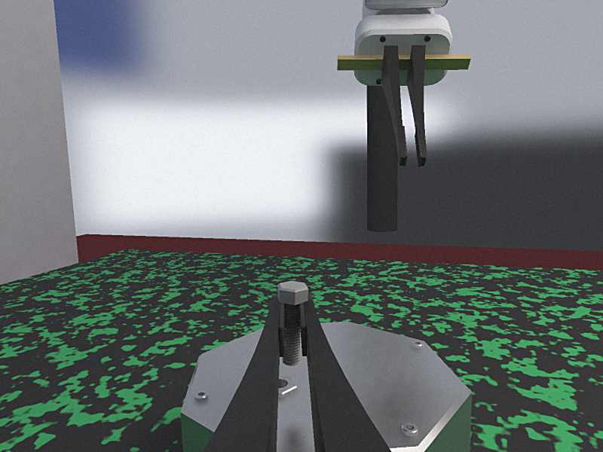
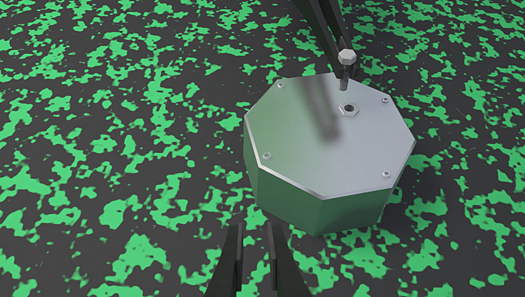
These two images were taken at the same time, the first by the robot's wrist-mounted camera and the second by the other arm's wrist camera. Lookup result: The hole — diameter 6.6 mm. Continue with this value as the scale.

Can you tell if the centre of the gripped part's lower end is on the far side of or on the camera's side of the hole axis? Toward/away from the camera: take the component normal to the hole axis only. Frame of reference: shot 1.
Camera's side
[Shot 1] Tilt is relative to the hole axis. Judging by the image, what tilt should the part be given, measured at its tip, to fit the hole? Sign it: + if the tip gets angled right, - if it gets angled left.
3°
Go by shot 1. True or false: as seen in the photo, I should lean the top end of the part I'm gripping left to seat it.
True
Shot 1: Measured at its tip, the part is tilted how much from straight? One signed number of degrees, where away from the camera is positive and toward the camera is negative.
+2°
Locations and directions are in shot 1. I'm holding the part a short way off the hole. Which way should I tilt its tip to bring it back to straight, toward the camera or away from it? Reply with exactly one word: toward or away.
toward
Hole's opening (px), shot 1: (278, 383)
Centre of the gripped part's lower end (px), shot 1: (290, 361)
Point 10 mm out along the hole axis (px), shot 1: (278, 357)
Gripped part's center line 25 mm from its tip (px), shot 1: (292, 291)
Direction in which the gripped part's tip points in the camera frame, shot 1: [-0.03, 0.98, 0.18]
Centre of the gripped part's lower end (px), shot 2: (342, 88)
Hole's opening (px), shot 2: (349, 108)
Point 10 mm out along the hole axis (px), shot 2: (352, 97)
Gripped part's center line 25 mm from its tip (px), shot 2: (347, 56)
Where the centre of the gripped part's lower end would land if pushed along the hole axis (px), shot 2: (339, 101)
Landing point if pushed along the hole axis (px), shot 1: (291, 393)
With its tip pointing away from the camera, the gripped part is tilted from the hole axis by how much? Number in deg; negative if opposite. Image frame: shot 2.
-1
